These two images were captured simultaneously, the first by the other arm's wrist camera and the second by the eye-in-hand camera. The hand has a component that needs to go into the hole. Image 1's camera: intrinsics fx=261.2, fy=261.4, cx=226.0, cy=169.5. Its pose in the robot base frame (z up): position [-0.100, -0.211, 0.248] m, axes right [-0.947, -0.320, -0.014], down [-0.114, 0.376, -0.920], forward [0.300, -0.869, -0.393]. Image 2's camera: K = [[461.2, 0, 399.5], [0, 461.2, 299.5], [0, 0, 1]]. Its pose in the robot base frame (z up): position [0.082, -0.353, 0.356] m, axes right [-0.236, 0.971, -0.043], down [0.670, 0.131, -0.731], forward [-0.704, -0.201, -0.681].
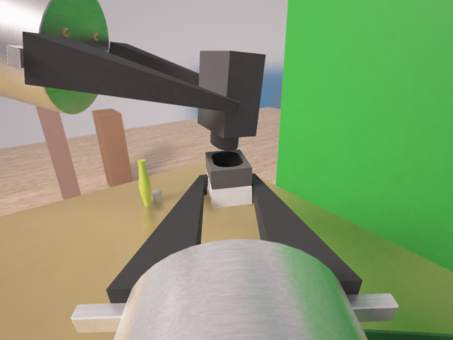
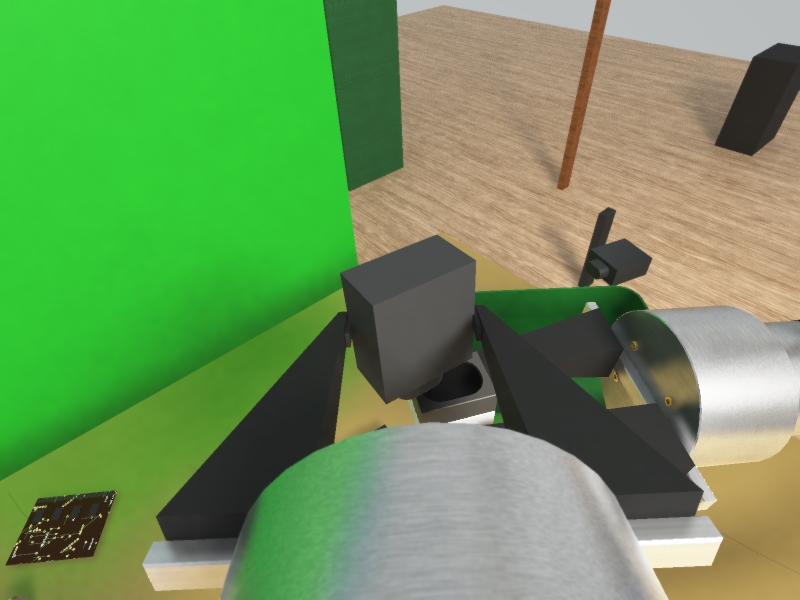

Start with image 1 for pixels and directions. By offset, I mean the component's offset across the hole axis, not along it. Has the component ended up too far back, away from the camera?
Yes
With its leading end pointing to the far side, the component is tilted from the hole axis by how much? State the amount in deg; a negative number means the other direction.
-1
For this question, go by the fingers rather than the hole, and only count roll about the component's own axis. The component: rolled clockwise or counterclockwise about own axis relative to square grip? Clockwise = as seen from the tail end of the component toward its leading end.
counterclockwise
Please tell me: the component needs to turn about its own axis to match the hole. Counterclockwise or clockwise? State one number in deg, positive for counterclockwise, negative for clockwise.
-18
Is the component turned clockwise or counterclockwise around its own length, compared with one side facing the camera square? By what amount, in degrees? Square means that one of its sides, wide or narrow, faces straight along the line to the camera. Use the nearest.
counterclockwise, 28°
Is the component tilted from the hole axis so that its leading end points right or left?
left
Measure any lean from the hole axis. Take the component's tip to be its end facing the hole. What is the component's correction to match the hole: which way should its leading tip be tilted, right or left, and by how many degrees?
Right, 6 degrees
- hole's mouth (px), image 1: (226, 158)
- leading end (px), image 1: (223, 145)
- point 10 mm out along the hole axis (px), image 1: (226, 144)
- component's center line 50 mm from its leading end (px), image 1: (229, 72)
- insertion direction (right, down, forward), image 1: [0.03, 0.92, 0.40]
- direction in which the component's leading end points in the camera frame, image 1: [-0.07, 0.92, 0.37]
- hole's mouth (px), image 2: (450, 380)
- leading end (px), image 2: (416, 381)
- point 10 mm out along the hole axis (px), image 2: (451, 366)
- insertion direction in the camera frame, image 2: [0.04, 0.72, 0.69]
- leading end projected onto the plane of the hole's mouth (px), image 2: (416, 387)
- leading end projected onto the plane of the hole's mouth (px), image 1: (223, 151)
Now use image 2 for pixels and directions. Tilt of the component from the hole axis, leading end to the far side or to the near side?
near side
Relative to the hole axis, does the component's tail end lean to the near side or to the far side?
far side
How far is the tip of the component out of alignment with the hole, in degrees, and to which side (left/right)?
2 degrees, right
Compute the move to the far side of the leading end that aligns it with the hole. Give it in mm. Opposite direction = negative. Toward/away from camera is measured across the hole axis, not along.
4.6
